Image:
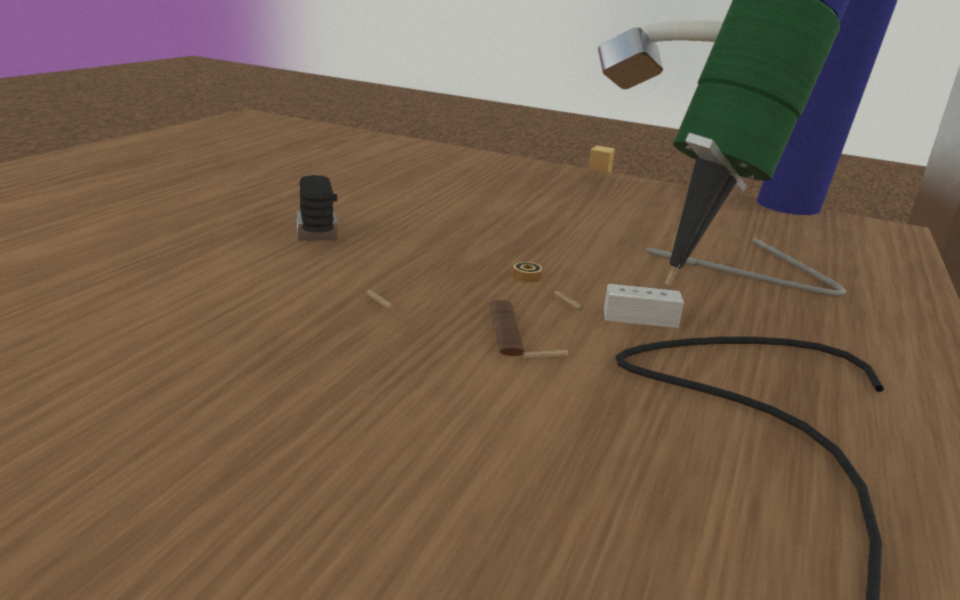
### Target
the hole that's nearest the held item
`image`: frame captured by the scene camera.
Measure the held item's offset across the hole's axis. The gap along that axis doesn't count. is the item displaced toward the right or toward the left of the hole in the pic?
toward the right
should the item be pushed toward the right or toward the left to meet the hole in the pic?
toward the left
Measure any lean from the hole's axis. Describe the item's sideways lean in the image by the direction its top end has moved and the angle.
Right, 12.4°
